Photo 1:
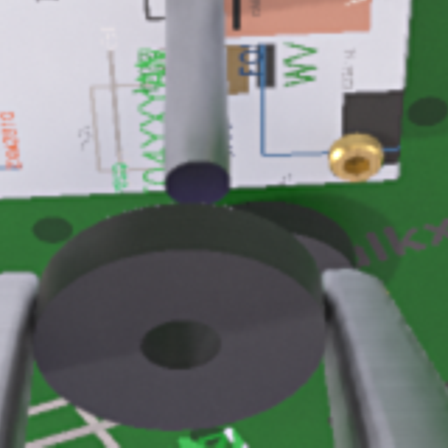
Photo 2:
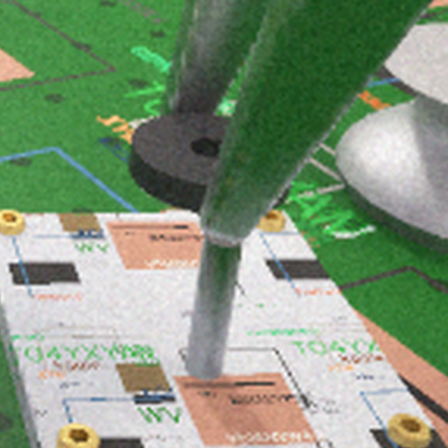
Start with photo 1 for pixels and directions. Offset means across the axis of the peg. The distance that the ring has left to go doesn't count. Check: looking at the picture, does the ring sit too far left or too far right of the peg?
Too far left
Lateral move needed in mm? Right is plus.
1.7 mm
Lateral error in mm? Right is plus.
-1.7 mm
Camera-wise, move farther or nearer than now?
Nearer
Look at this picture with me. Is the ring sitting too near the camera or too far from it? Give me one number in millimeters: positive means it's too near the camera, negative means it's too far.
-3.4 mm
